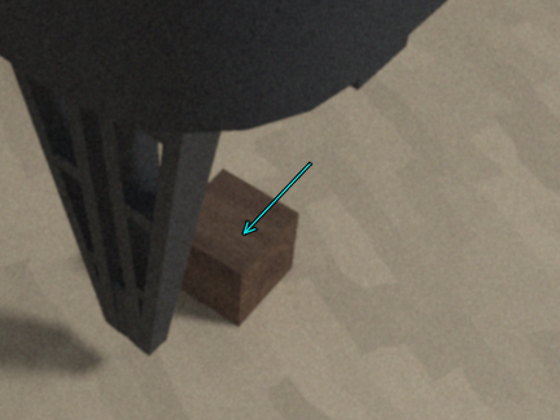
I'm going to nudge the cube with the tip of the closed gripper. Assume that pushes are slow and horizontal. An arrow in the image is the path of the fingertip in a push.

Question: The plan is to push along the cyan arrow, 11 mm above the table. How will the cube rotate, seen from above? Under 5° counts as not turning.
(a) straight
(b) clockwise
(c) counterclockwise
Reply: a
